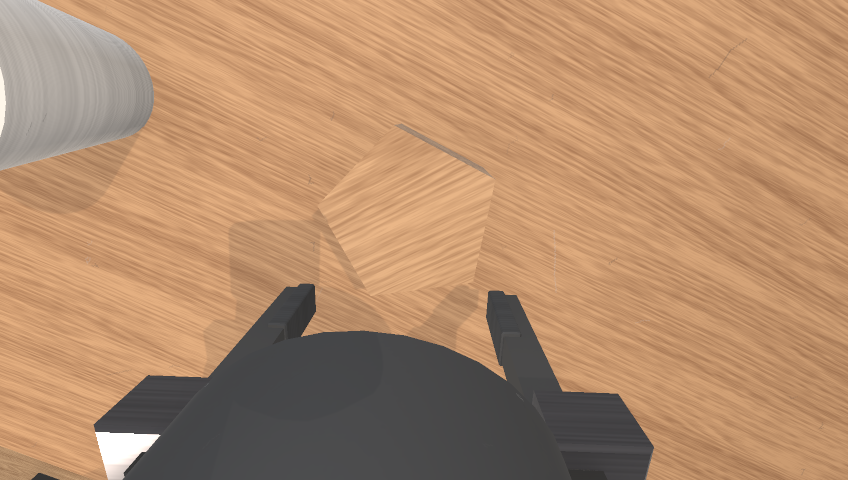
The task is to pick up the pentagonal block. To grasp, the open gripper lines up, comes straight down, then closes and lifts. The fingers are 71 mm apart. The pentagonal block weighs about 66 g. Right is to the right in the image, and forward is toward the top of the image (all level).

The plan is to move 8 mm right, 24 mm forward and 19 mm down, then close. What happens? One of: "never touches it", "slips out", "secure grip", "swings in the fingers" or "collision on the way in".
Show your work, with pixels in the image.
Open fingertips: [340, 230] and [501, 236]
Their height above the table: 14 mm
Way in: clear.
The fingers overlap it by 23 mm from their tips.
Width at the pads: 56 mm
Once gripped, the pads press on it about 20° from head-on.
Weight: about 66 g
Center of mass: [412, 209], 12 mm horizontally from the middle of where it's gripped
The pads can hold that.
Answer: secure grip

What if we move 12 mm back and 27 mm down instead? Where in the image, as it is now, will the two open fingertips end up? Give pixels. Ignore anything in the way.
[333, 295] and [478, 301]

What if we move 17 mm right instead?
[356, 298] and [528, 304]
